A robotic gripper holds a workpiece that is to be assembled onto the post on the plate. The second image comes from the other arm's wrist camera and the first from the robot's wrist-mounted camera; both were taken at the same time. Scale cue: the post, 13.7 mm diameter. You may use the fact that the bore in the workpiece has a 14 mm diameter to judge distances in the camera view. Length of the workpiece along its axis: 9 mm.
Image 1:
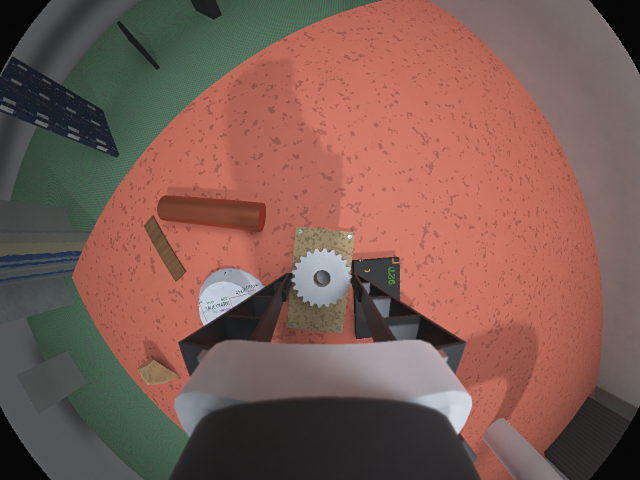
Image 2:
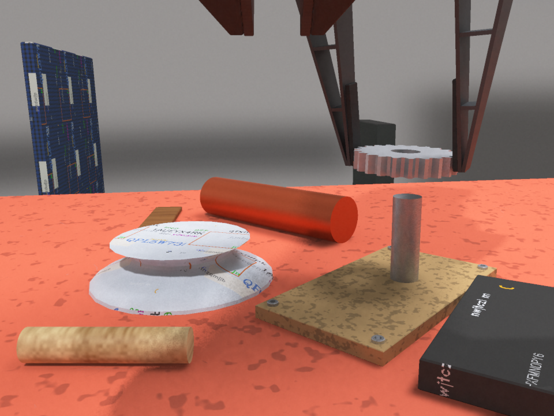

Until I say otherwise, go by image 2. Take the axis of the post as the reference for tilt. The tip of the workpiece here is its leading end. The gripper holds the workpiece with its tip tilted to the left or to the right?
The tip is tilted to the left.
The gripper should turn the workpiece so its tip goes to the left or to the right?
So the tip goes to the right.
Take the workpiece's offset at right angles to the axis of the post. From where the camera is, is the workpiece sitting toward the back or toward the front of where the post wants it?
back
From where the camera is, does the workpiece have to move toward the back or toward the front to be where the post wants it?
front
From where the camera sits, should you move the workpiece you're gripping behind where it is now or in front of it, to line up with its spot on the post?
In front
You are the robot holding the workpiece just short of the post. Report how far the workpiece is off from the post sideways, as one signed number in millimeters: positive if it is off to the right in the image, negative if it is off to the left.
-2.0 mm
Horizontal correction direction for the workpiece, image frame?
right
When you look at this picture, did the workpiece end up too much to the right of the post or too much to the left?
left
